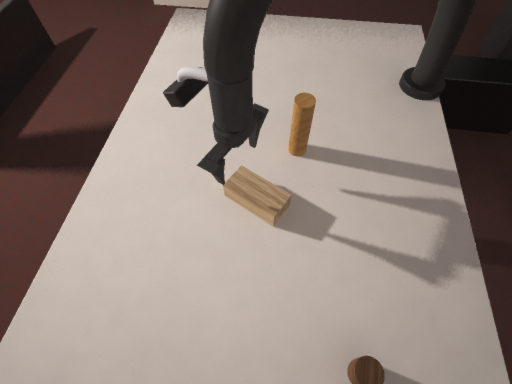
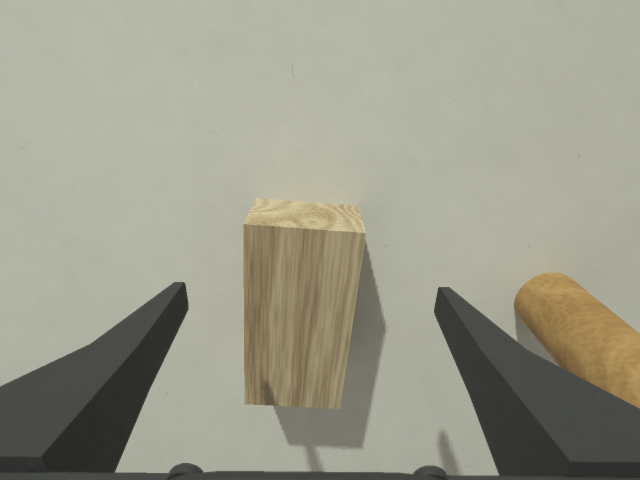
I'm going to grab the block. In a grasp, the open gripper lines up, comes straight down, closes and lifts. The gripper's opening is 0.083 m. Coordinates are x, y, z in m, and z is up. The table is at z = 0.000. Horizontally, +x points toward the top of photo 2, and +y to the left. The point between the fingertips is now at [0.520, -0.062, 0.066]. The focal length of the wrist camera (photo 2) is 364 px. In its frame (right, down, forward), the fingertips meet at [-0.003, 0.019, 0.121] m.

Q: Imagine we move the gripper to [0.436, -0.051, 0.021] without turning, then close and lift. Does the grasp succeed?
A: Yes

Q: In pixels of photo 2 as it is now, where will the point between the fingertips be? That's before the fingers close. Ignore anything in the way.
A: [294, 379]

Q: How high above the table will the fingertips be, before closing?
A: 0.021 m

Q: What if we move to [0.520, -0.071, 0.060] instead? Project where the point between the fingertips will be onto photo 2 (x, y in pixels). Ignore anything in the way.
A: [338, 285]

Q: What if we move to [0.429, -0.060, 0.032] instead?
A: [312, 407]

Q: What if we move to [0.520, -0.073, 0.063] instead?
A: [346, 290]

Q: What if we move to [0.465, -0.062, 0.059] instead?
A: [314, 399]

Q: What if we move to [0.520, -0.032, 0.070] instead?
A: [219, 303]

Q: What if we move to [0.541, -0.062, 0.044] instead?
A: [312, 212]

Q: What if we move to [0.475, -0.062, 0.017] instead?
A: [314, 316]
